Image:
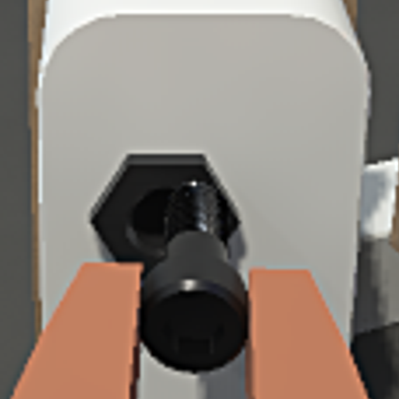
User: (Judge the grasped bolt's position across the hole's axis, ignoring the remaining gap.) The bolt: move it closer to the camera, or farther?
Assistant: Farther
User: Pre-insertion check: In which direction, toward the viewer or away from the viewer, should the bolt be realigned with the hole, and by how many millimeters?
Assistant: Away from the viewer, 2.3 mm
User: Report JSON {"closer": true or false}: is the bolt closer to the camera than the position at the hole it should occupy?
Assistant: {"closer": true}
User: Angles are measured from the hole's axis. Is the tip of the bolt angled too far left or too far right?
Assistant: Too far right
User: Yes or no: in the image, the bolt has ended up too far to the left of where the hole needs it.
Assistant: No
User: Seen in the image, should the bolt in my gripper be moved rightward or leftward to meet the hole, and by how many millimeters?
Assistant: Leftward, 4.3 mm
